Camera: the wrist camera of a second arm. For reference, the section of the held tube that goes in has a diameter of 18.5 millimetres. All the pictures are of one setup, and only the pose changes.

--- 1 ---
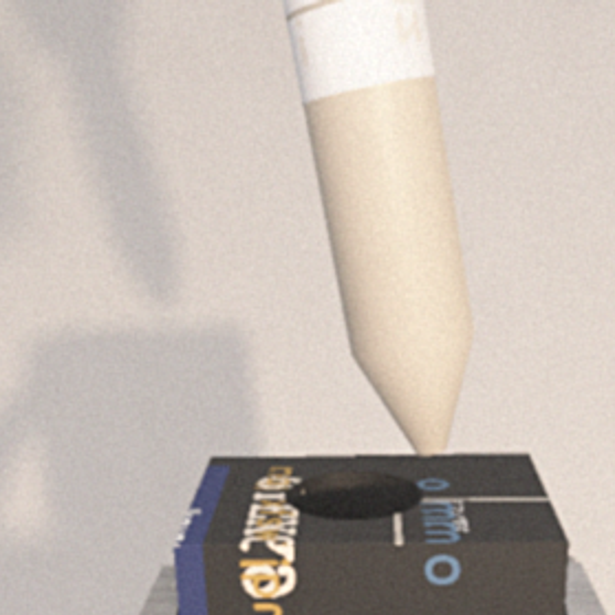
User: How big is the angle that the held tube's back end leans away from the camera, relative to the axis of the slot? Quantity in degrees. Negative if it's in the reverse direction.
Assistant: 4
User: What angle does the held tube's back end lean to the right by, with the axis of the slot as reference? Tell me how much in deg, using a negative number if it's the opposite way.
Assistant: -10
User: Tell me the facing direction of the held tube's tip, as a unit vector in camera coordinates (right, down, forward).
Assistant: [0.19, 0.93, 0.30]

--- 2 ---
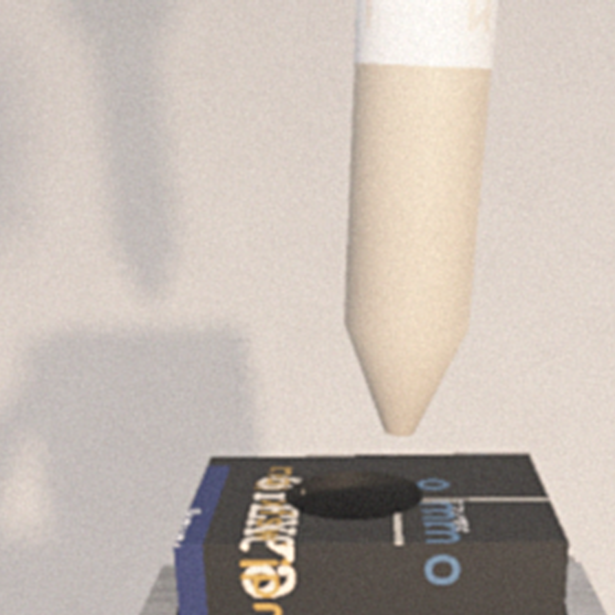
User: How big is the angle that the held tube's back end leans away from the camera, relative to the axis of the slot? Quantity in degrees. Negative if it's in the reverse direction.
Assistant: -1
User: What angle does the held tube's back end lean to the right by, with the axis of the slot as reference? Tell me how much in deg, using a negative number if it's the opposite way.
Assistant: 3
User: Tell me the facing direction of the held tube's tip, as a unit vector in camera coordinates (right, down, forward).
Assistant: [-0.04, 0.92, 0.40]

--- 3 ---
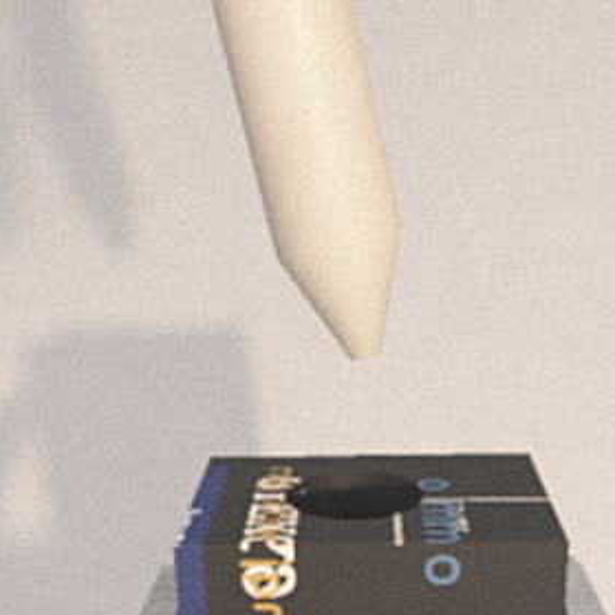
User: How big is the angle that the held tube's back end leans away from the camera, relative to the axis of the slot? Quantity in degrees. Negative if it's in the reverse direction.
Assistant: 4
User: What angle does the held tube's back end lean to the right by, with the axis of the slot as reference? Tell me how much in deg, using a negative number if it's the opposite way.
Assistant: -13
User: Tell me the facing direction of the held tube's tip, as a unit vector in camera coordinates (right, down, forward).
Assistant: [0.24, 0.93, 0.29]

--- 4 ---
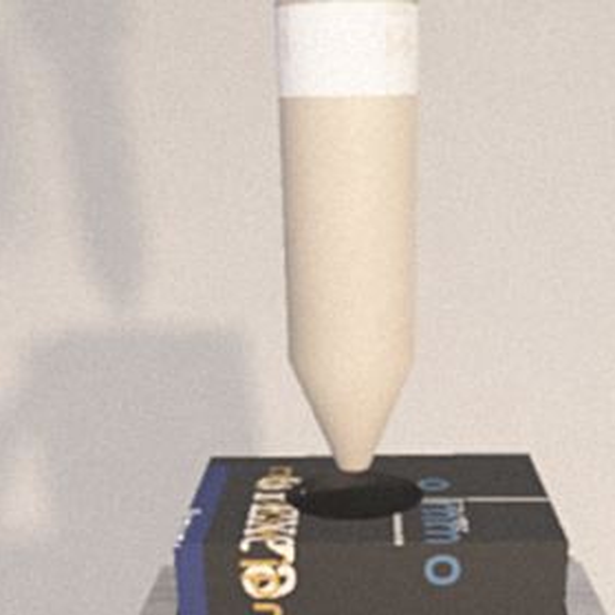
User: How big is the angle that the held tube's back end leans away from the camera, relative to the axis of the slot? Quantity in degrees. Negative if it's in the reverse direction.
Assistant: 0
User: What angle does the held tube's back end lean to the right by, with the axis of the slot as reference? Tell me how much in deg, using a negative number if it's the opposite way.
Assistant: 0
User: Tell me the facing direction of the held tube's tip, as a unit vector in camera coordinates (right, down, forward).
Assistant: [0.02, 0.93, 0.38]

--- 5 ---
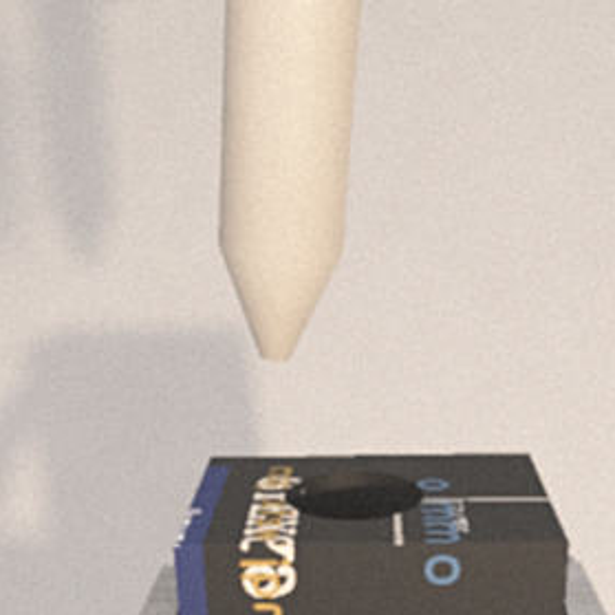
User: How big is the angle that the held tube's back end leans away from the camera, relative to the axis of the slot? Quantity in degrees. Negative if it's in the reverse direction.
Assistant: -2
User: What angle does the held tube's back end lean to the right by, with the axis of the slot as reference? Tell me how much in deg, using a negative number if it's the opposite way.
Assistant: 5
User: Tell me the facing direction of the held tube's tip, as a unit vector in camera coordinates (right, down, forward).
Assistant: [-0.07, 0.91, 0.40]

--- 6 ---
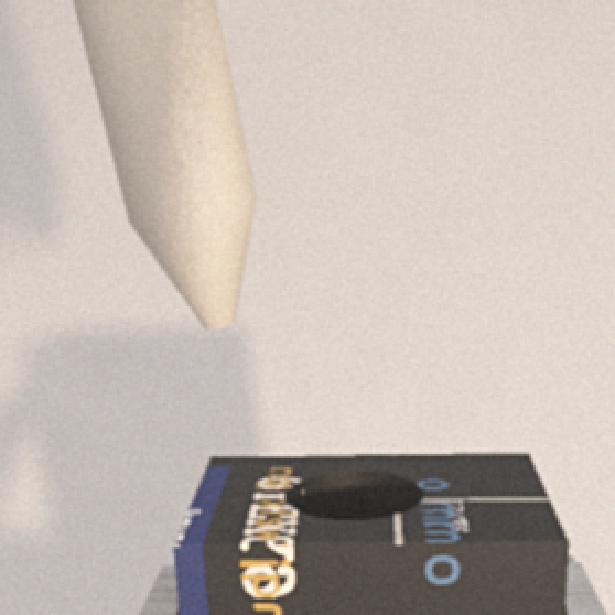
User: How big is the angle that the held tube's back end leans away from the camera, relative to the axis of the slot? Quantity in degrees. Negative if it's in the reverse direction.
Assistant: 3
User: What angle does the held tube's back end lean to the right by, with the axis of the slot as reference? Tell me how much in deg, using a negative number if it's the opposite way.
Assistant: -10
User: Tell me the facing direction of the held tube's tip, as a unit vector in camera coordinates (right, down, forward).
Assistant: [0.19, 0.92, 0.33]

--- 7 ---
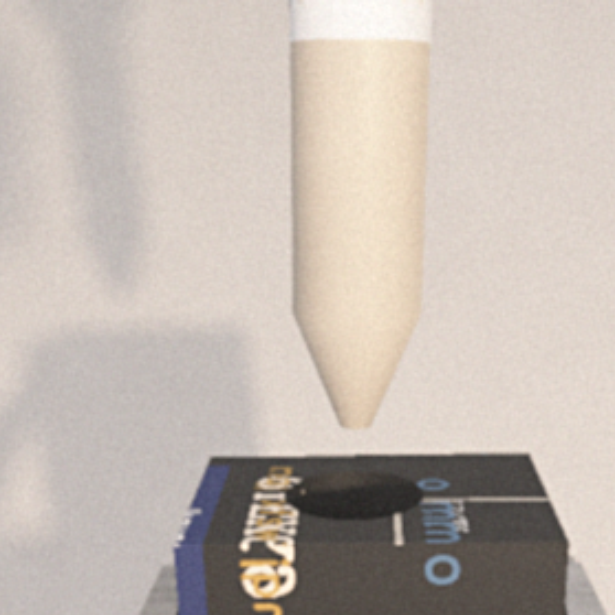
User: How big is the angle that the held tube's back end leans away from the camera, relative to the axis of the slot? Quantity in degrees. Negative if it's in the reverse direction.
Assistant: 2
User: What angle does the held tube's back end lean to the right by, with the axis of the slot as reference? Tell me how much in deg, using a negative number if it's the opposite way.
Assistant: 1
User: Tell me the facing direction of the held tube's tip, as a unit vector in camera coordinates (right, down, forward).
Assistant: [-0.01, 0.94, 0.35]

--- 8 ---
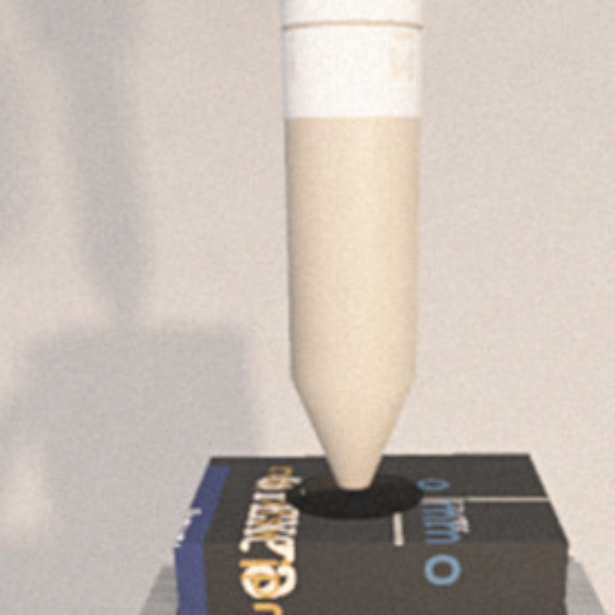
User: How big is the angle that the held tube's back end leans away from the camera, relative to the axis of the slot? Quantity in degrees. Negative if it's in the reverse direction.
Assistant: 3
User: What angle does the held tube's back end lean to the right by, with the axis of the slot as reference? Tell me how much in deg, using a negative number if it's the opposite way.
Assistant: 1
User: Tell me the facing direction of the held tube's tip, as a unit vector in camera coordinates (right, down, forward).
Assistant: [0.01, 0.94, 0.34]
